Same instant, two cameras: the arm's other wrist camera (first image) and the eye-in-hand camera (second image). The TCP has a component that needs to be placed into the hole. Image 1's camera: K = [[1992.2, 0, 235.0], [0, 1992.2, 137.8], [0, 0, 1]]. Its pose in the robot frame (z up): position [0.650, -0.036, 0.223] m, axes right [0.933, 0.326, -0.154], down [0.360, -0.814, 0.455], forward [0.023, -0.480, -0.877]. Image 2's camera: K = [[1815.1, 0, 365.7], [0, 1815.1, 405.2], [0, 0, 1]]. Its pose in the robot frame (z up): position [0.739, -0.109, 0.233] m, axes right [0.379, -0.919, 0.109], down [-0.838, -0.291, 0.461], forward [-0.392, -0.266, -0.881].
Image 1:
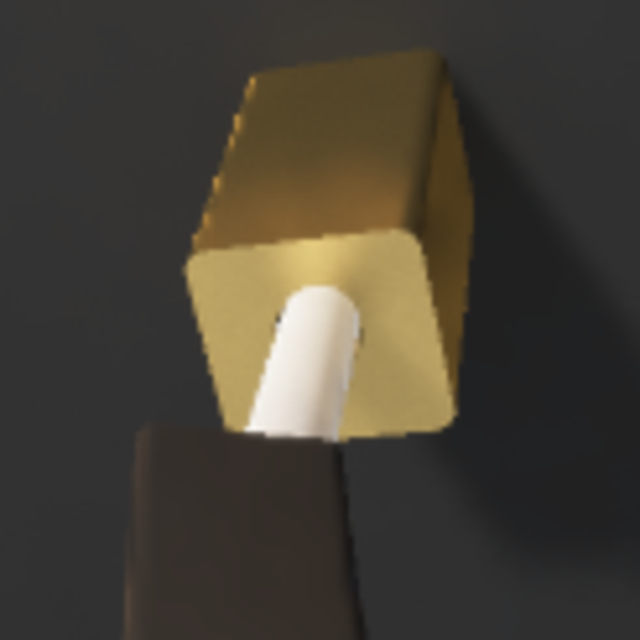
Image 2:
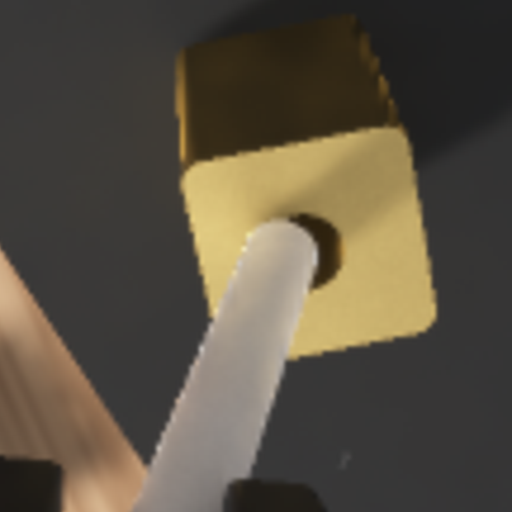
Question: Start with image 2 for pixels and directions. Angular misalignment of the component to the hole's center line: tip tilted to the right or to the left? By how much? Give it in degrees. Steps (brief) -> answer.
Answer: Tip at (282, 252)
50 mm back along its center line: (204, 458)
If it were straight, that would be at (321, 473)
The difference has a component of 111.6 px to the left
At about 11.51 px/mm, that's 111.6 / 11.51 = 9.7 mm
Its tail end leans asin(9.7 / 50) = 11° that way, so its tip points to the right
Answer: right, 11°
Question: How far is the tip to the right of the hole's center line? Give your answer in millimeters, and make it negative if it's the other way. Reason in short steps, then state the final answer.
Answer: Tip at (282, 252), hole at (303, 253)
Gap along the axis ≈ 0.9 mm
Pushed straight in, it lands at (281, 248)
Its miss has a component of 20.5 px to the left
Scale that way ≈ 8.93 px/mm
Offset = 20.5 / 8.93 = 2.3 mm
Answer: -2.3
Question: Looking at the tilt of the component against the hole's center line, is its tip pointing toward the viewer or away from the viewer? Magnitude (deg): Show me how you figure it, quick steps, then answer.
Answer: Tip at (282, 252)
50 mm back along its center line: (204, 458)
If it were straight, that would be at (321, 473)
The difference has a component of 30.4 px toward the viewer
At about 10.01 px/mm, that's 30.4 / 10.01 = 3.0 mm
Its tail end leans asin(3.0 / 50) = 3° that way, so its tip points away from the viewer
Answer: away, 3°
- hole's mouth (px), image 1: (317, 333)
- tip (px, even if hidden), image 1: (321, 319)
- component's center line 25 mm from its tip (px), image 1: (297, 413)
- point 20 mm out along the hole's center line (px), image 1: (293, 444)
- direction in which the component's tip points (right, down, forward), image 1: [0.13, -0.27, 0.95]
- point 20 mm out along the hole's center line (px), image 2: (318, 328)
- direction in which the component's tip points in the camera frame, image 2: [0.09, -0.43, 0.90]
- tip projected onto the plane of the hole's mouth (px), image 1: (322, 314)
